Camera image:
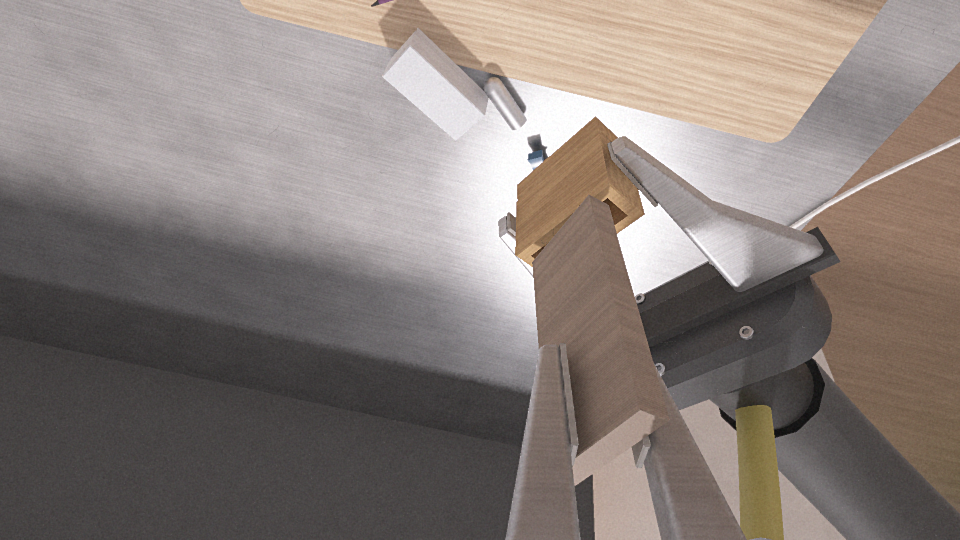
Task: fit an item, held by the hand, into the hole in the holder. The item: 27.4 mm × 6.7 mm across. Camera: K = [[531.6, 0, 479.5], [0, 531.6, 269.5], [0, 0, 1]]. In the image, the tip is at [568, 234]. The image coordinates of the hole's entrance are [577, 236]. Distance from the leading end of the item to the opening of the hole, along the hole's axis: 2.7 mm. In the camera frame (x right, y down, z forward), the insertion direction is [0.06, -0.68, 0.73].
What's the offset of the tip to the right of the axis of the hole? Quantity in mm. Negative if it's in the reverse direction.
-2.4
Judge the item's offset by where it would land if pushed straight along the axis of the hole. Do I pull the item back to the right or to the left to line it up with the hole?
right
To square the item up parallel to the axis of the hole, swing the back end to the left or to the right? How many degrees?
left, 3°
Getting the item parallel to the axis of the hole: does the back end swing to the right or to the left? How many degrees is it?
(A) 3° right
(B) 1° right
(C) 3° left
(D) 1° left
C
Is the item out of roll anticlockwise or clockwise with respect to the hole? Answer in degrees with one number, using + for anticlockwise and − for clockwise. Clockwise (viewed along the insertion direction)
12
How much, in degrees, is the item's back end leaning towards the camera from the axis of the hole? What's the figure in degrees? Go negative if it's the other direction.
2
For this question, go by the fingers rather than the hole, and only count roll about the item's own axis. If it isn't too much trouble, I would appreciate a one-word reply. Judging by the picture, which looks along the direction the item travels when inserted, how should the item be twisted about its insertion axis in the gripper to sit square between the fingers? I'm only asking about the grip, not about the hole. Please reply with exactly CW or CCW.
CCW
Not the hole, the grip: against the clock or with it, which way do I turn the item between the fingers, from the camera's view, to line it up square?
against
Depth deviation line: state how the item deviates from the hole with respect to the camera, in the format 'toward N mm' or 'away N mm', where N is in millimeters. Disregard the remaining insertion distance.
toward 3.4 mm
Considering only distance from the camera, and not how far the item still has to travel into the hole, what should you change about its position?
Move it farther from the camera
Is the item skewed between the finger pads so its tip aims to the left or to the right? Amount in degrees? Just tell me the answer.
0°
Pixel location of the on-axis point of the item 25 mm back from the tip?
[578, 295]
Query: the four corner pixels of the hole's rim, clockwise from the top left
[530, 255], [607, 197], [628, 215], [550, 270]
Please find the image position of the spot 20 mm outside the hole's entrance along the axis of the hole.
[582, 285]
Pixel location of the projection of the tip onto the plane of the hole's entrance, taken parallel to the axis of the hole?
[568, 228]
